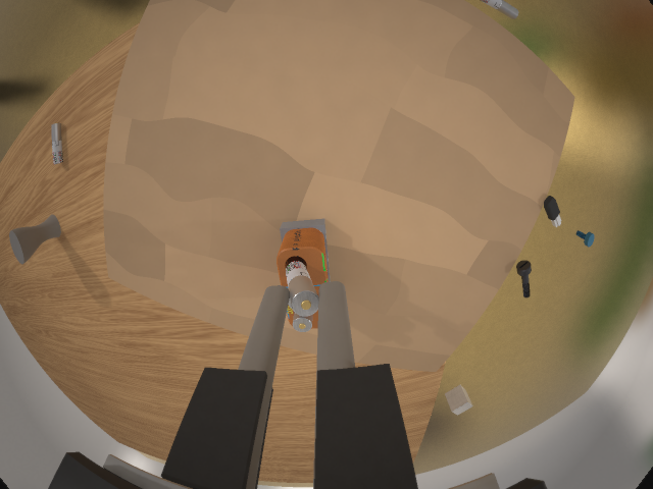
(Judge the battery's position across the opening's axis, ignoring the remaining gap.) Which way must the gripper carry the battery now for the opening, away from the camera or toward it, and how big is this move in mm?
Toward the camera, 1.7 mm.

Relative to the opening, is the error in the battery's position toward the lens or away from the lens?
Away from the lens

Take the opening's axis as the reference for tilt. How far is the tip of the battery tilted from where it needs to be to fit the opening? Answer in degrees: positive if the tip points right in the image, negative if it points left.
-9°

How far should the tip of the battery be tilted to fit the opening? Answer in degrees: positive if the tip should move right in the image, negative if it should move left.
+9°

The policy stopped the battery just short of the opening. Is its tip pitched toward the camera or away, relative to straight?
Its tip is pitched away from the camera.

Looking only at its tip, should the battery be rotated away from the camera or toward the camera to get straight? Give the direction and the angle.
Toward the camera, 12°
